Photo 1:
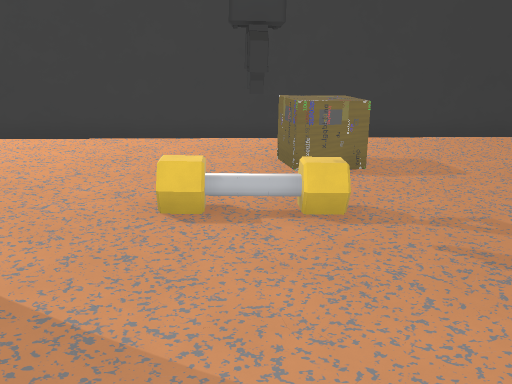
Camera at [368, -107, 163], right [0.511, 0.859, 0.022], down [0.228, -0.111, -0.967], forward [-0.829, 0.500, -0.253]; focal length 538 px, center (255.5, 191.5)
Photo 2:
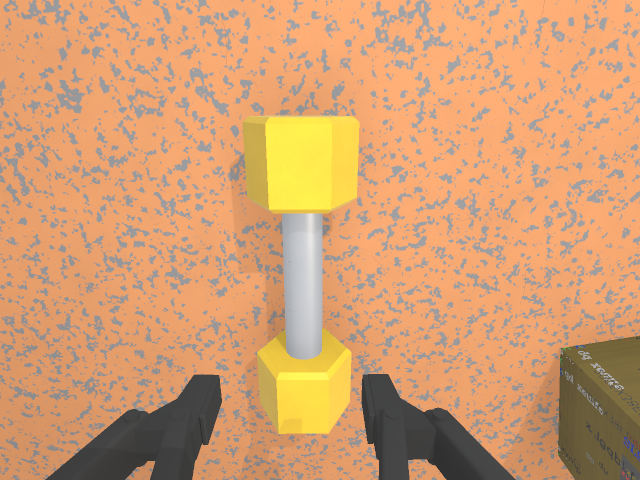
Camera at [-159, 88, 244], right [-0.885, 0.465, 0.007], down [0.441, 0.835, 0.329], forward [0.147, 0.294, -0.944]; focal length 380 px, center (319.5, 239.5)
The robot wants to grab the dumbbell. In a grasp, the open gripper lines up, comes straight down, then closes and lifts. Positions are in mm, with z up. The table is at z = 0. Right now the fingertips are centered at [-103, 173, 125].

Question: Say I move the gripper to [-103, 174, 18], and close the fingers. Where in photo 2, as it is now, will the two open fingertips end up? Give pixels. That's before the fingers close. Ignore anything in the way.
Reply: [262, 274] and [345, 274]

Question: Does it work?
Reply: Yes.

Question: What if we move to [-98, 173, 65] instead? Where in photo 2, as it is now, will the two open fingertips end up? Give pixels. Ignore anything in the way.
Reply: [240, 313] and [341, 313]

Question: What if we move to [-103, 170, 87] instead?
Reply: [236, 328] and [350, 328]

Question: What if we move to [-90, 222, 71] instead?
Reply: [272, 392] and [369, 392]

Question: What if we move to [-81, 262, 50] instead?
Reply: [295, 420] and [379, 419]
